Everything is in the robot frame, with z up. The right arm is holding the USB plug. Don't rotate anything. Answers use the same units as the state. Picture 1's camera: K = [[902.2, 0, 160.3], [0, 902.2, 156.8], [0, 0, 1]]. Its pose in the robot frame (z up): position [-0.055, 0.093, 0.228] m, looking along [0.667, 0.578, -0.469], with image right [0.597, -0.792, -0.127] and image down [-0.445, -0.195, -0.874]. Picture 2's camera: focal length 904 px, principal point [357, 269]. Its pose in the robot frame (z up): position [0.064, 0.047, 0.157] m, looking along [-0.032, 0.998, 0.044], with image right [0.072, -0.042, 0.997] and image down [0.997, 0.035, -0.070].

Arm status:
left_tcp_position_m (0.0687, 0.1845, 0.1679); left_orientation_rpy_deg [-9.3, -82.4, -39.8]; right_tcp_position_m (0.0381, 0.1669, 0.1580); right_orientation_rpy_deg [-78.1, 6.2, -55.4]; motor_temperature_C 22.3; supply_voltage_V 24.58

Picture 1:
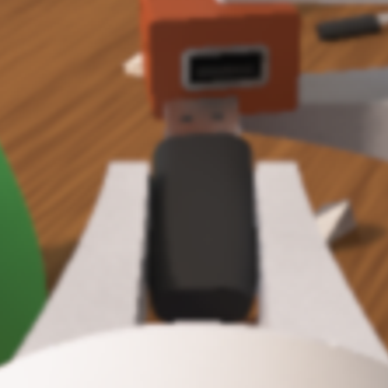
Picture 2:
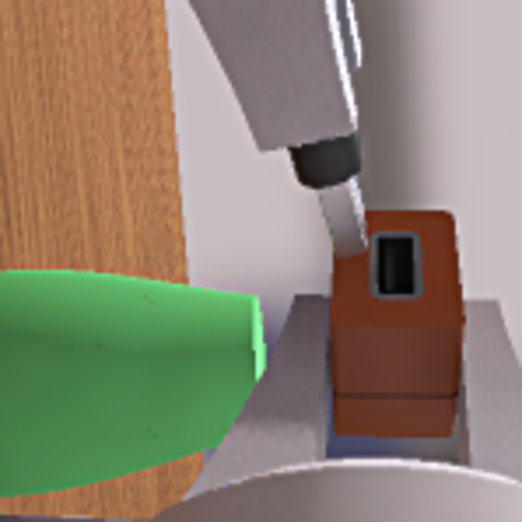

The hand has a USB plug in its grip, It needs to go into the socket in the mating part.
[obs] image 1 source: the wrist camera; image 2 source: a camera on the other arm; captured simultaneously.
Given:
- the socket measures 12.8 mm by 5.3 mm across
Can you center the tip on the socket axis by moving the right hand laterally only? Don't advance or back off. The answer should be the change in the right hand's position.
(0.0033, -0.0035, 0.0060)
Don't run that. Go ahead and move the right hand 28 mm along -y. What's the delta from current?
(0.0000, -0.0280, 0.0000)
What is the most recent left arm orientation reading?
[-9.3, -82.4, -39.8]
